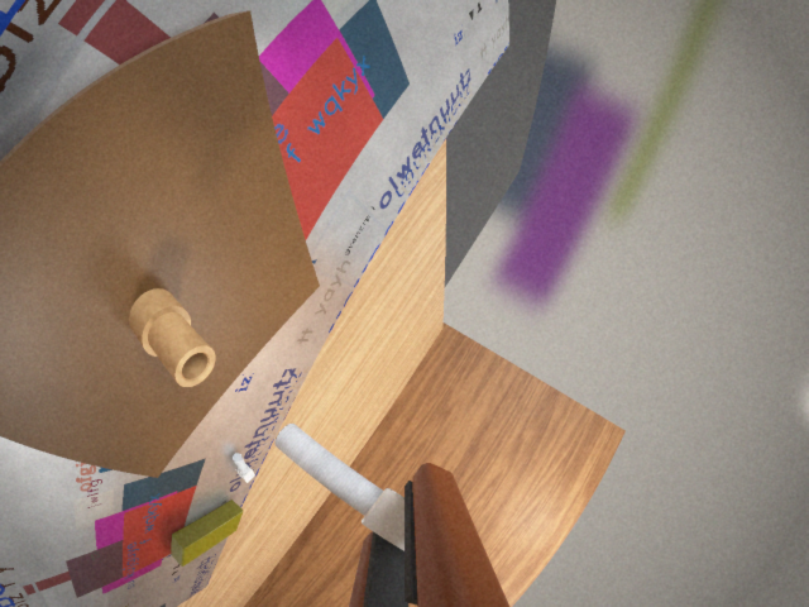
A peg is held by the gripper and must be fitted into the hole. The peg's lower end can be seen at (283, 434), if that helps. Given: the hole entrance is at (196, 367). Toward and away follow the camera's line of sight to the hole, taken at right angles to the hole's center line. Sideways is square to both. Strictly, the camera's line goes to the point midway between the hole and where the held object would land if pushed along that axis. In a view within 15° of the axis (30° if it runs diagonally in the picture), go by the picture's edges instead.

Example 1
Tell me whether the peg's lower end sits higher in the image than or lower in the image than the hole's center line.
Higher
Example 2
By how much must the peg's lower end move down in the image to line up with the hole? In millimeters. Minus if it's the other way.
4
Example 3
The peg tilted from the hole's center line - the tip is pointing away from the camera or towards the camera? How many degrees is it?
0 degrees
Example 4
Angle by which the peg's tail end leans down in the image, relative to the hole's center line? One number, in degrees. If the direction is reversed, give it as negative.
0
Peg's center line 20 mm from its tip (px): (353, 488)
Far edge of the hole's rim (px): (202, 374)
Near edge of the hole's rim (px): (188, 359)
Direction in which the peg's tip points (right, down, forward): [-0.83, -0.49, 0.27]
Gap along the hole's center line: 32 mm
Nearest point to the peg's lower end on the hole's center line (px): (274, 446)
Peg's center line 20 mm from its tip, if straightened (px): (353, 488)
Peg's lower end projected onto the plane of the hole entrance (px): (203, 356)
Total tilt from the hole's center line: 0 degrees
